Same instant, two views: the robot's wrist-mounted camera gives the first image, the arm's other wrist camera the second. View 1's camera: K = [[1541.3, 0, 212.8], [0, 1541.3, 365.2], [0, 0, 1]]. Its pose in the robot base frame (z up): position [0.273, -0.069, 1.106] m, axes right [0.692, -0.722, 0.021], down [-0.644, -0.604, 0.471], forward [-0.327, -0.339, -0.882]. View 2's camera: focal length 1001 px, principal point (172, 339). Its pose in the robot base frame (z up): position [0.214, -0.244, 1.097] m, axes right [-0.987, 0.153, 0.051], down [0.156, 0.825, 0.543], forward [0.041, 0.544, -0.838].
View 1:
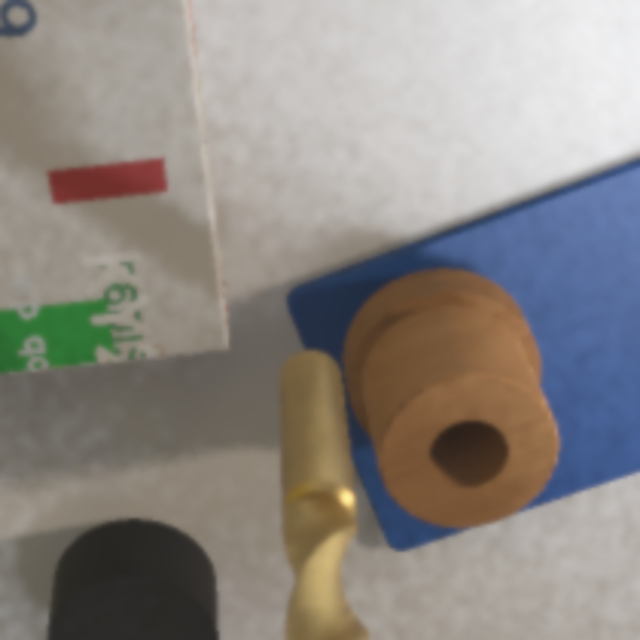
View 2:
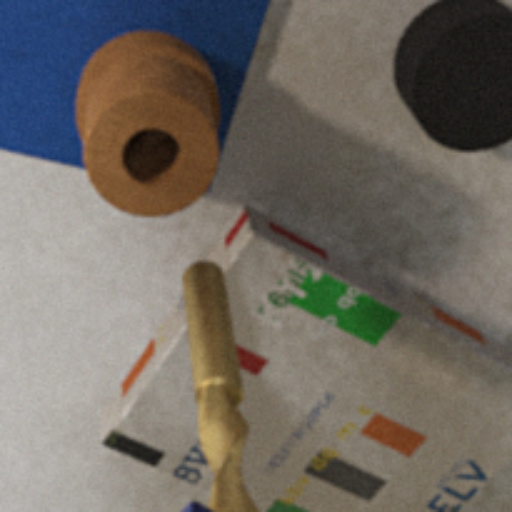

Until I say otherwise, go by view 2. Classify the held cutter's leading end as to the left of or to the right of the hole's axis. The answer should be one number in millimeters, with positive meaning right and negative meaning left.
6.8

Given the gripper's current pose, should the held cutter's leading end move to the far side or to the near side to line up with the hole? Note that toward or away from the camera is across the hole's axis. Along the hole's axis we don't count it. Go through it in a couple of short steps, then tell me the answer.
View 2: leading end at (203, 276), hole at (151, 156)
View 1: leading end at (309, 376), hole at (468, 454)
Let g be the gap along the axis, d the offset away from view 2's camera, and s the offset to the right in view 2
s ≈ 6.8 mm
In view 2 it looks 23.6 mm out along the axis: 0.39 g + 0.92 d - 0.04 s = 23.6
In view 1 it looks -15.9 mm out along the axis: 0.54 g - 0.76 d + 0.35 s = -15.9
Solving: g = 1.7 mm, d = 25.2 mm
Answer: Near side

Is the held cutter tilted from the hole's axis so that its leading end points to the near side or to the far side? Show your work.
If it were straight, the held cutter would be seen about 30° from end-on
It's seen about 34° from end-on
Its rear end leans 34 - 30 = 4° to the far side, so its leading end points to the near side
Answer: Near side
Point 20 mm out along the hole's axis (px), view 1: (495, 537)
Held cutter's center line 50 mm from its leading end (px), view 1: (323, 582)
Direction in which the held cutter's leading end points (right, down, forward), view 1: [0.03, -0.41, 0.91]
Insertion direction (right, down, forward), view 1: [-0.02, -0.47, 0.88]
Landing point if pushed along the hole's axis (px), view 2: (202, 271)
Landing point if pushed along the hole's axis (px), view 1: (308, 370)
